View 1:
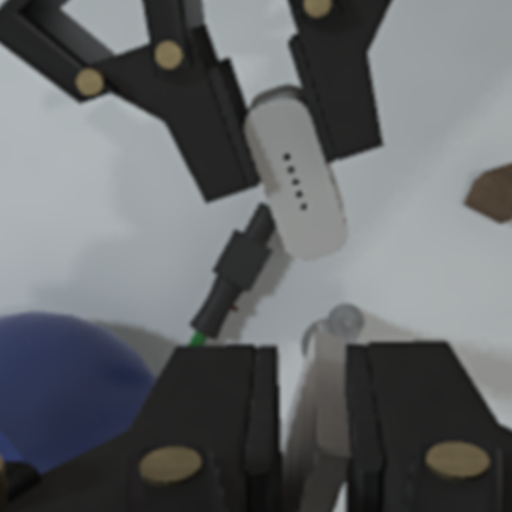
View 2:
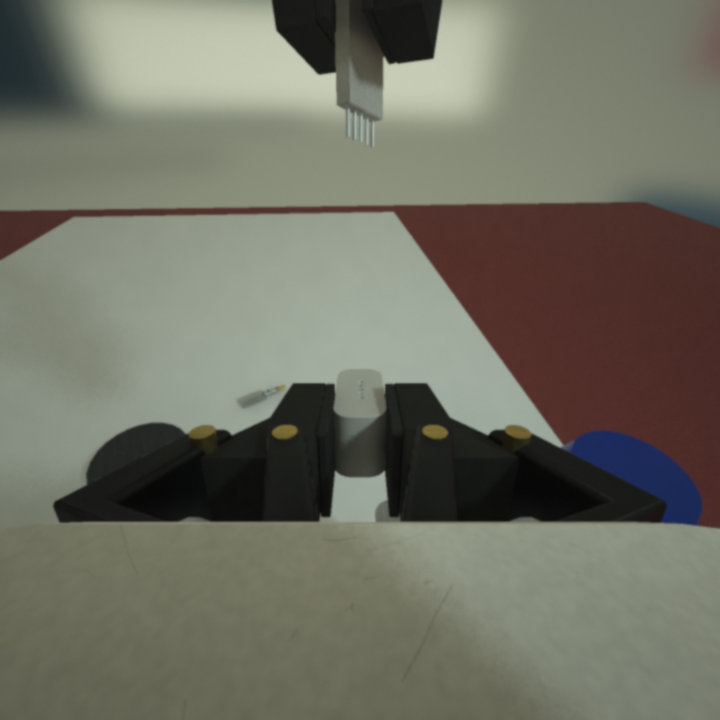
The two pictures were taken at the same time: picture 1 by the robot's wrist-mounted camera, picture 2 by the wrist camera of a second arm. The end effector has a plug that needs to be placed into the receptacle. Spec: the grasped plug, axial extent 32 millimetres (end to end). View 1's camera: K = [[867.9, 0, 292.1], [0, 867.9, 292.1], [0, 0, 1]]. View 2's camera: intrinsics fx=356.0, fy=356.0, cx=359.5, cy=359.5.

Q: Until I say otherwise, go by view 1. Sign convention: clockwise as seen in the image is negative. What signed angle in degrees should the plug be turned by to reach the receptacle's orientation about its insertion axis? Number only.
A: 34

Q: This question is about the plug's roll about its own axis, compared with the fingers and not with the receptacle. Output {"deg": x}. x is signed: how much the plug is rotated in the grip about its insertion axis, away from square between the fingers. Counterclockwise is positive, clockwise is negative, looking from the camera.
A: {"deg": -17}

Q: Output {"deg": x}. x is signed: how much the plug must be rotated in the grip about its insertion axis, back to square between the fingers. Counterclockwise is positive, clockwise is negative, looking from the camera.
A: {"deg": 17}

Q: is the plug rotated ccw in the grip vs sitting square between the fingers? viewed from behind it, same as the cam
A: no

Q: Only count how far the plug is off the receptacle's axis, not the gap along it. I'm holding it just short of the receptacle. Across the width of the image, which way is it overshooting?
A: To the right.

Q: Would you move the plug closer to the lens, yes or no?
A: Yes

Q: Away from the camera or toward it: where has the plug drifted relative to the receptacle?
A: Away from it
